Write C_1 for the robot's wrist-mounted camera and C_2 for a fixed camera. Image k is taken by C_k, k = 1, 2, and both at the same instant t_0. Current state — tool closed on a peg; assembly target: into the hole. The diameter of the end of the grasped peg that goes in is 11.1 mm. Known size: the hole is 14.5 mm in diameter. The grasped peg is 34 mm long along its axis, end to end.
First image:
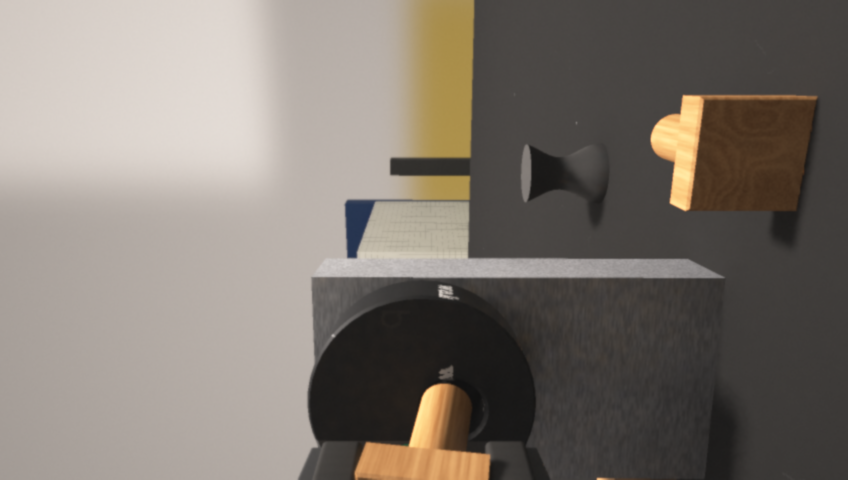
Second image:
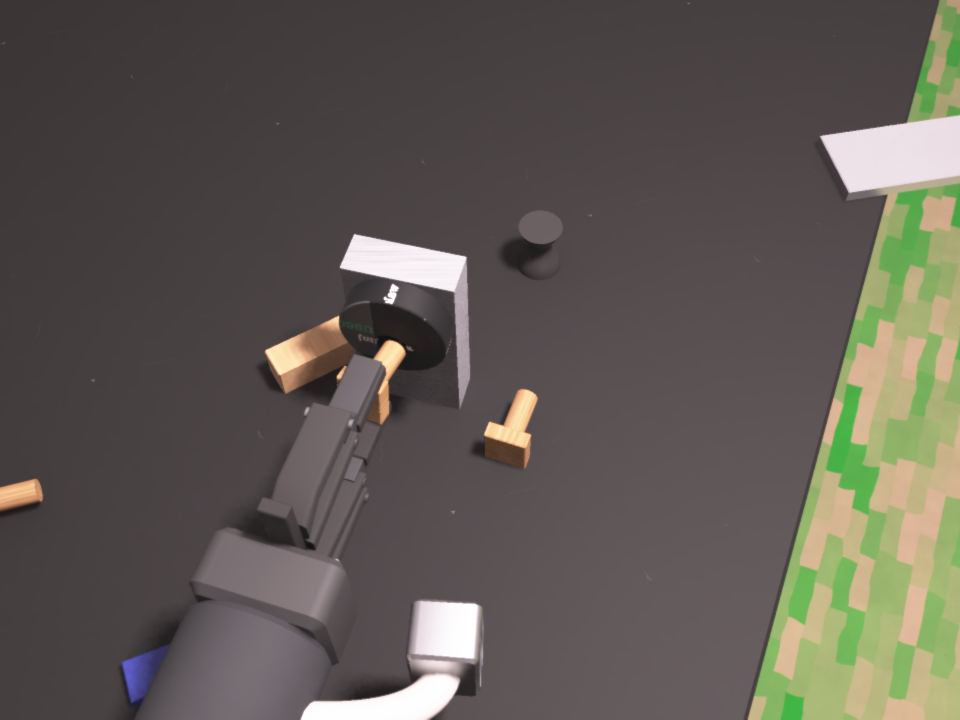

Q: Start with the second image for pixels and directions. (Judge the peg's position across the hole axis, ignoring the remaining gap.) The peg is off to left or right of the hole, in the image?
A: Right
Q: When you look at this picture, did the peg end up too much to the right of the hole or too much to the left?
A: right
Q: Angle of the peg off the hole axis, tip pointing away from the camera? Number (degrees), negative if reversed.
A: 6
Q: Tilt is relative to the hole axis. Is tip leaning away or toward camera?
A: away
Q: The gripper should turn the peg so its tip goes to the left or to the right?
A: So the tip goes to the left.
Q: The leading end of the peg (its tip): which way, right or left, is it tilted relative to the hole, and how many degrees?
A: Right, 11°
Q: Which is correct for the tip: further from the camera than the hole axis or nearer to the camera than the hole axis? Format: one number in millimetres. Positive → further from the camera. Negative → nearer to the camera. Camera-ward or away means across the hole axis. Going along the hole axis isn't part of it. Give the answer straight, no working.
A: -2.1
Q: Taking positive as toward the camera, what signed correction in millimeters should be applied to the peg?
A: -2.1 mm
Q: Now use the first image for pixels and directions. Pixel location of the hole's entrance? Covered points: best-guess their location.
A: [452, 411]
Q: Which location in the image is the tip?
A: [446, 405]
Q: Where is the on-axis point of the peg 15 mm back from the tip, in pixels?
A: [437, 452]
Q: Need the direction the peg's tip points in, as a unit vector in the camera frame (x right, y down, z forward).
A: [0.16, -0.33, 0.93]
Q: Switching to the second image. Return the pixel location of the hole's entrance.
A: [390, 346]
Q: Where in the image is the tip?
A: [394, 349]
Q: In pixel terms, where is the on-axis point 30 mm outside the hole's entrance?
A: [370, 399]
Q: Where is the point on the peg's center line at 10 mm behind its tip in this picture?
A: [384, 364]
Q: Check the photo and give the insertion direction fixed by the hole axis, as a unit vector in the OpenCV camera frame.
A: [0.26, -0.80, 0.54]
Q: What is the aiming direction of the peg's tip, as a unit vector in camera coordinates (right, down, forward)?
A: [0.40, -0.66, 0.63]
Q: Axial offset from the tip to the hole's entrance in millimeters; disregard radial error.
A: 2.4 mm
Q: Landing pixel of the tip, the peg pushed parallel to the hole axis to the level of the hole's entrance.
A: [396, 345]
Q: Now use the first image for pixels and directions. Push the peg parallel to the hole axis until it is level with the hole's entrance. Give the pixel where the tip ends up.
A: [446, 400]
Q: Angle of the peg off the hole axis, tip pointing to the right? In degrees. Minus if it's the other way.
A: 9
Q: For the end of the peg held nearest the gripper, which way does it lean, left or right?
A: left
